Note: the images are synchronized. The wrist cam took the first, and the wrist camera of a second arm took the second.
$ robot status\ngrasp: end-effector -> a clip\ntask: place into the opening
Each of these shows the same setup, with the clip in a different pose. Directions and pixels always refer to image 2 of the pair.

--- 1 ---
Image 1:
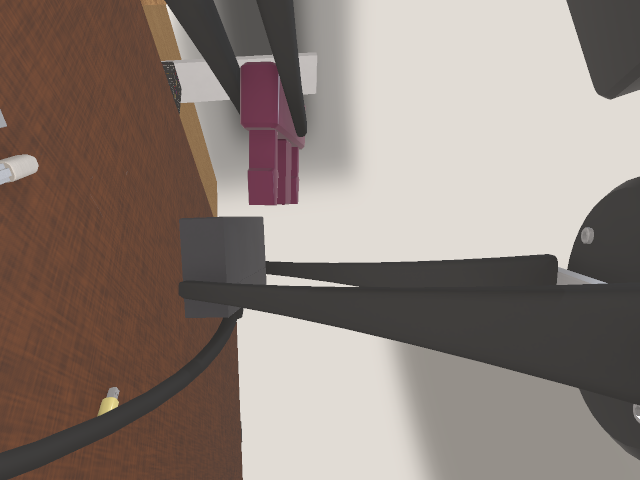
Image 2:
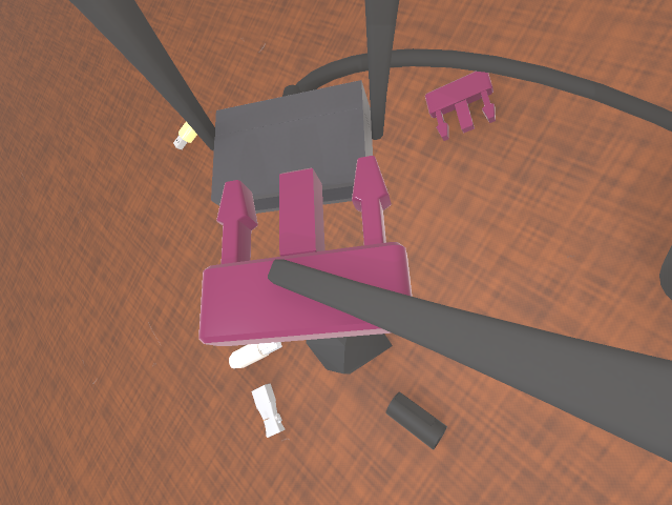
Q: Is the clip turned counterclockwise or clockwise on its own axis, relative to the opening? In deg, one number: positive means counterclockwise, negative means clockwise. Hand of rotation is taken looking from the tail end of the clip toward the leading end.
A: -1.7
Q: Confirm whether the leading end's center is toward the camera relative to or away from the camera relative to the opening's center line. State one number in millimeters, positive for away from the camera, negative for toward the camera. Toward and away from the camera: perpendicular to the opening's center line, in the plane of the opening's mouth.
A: -21
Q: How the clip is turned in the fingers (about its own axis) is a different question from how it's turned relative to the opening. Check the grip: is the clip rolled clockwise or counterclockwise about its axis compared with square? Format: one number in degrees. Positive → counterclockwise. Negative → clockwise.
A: -1.8
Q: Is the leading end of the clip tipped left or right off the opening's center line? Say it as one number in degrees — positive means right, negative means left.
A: -0.9
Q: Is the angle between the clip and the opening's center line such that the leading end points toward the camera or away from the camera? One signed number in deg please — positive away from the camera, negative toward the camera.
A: 4.6
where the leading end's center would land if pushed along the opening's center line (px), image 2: (301, 163)
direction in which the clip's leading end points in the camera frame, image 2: [-0.05, -0.95, 0.32]

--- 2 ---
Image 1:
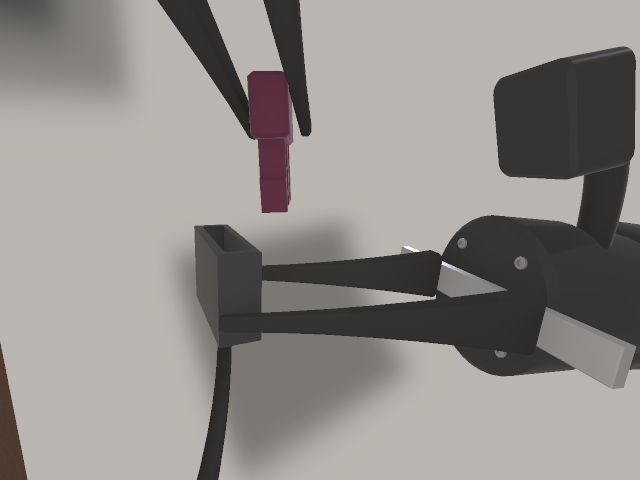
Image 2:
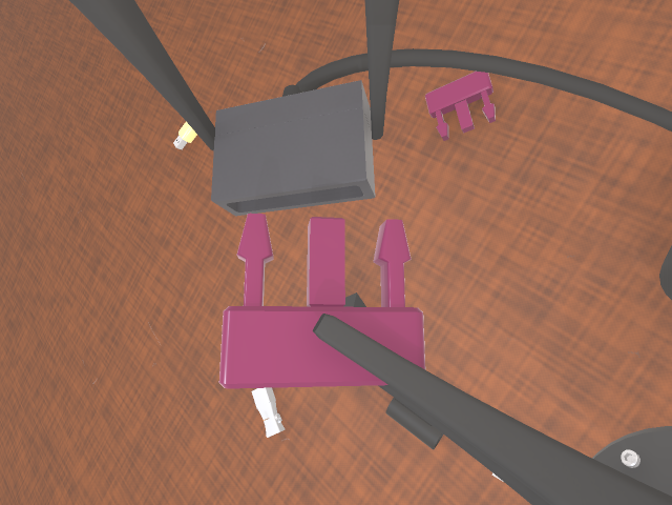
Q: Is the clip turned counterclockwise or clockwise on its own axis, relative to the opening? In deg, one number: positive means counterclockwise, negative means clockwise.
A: -23.8
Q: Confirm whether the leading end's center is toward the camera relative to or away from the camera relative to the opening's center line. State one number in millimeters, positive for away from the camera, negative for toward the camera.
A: -18
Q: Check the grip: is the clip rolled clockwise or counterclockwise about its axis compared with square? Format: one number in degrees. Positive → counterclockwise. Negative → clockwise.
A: 8.4
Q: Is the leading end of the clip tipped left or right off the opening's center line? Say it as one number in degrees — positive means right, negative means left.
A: 1.4
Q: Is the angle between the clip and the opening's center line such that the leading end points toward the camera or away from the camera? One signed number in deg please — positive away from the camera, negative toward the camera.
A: -3.7
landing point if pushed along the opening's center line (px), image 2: (324, 170)
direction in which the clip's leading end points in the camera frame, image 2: [0.00, -0.98, 0.19]

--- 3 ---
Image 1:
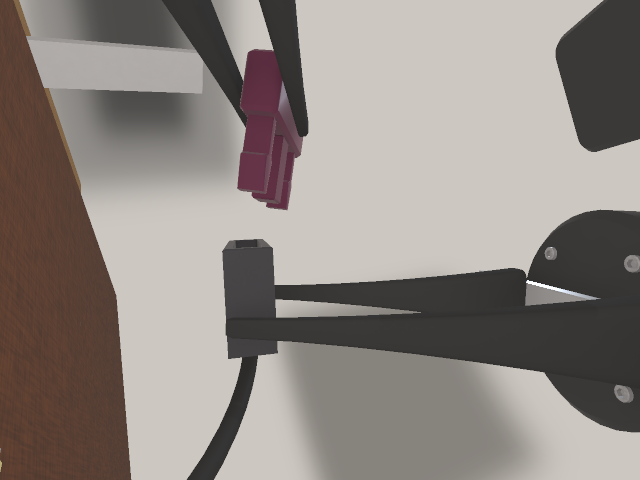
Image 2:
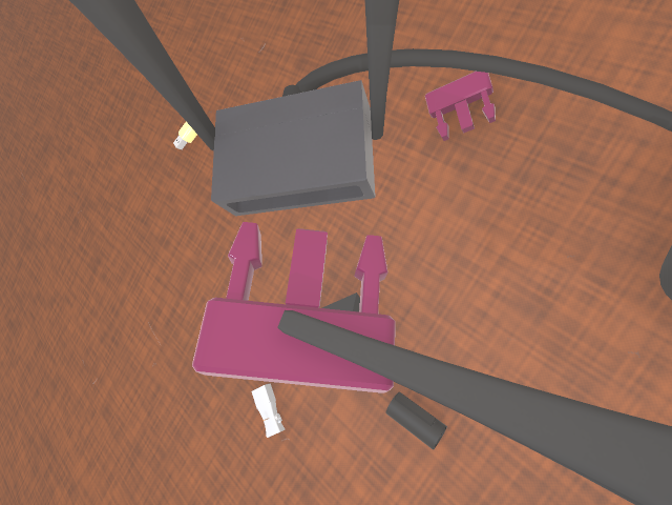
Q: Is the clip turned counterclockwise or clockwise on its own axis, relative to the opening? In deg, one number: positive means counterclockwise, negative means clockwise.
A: -17.9
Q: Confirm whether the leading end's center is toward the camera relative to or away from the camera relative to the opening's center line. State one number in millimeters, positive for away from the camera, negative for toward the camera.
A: -8
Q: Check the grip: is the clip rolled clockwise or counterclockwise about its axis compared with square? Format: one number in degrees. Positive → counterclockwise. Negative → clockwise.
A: 0.6
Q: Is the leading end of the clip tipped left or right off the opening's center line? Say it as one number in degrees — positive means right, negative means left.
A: 7.6
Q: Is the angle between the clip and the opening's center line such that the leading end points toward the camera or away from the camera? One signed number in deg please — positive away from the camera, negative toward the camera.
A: 8.9
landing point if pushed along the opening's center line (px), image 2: (311, 187)
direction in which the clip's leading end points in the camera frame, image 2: [0.09, -0.91, 0.40]

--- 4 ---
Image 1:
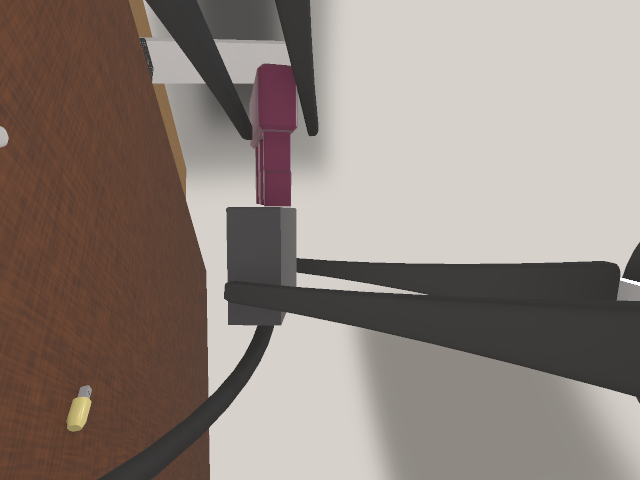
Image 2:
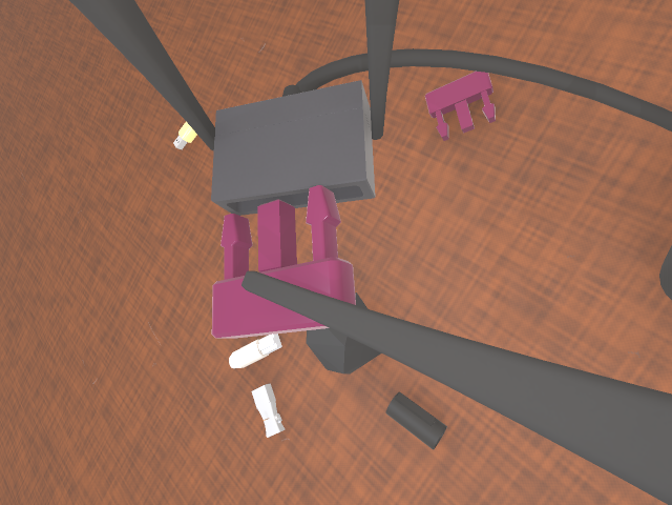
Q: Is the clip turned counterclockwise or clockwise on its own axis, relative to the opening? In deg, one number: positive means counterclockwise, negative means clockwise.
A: 15.1
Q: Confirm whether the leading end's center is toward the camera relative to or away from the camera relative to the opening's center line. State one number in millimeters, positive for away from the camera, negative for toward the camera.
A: 2
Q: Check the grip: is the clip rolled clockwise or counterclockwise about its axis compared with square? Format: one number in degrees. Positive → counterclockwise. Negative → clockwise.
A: 19.6
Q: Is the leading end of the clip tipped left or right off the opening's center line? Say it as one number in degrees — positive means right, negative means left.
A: -2.2
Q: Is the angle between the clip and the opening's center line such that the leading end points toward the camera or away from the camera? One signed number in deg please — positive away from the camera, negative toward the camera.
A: 0.8
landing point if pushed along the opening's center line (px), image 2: (276, 202)
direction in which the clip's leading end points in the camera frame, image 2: [-0.07, -0.96, 0.26]
